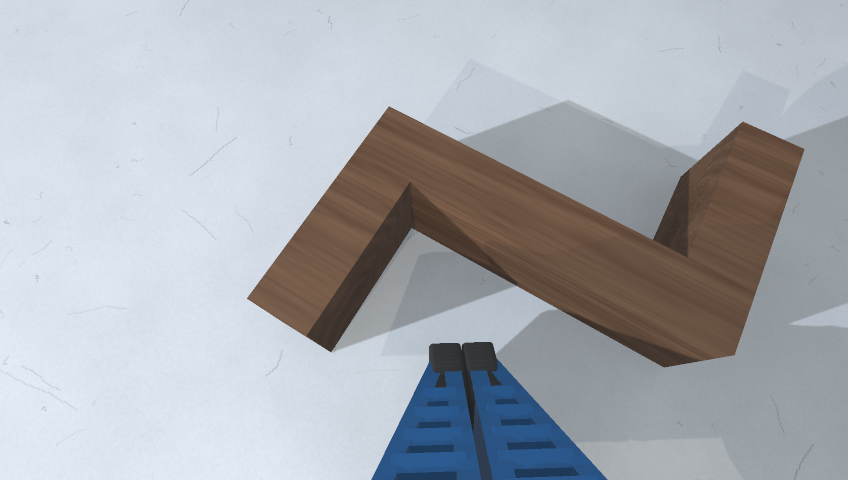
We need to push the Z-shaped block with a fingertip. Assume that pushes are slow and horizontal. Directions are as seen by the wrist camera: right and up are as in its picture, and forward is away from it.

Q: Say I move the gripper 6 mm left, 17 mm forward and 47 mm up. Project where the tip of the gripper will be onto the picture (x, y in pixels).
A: [431, 182]

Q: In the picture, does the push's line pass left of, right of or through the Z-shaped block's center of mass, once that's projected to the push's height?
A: Left of it

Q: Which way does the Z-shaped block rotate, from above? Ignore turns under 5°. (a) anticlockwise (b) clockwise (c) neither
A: b

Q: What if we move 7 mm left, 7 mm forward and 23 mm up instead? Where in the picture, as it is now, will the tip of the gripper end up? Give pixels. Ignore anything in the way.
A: [428, 272]

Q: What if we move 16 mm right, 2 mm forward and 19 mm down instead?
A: [527, 452]

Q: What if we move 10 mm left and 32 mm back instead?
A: [417, 432]

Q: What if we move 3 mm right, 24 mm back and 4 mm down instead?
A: [484, 434]

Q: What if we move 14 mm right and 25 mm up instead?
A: [518, 267]
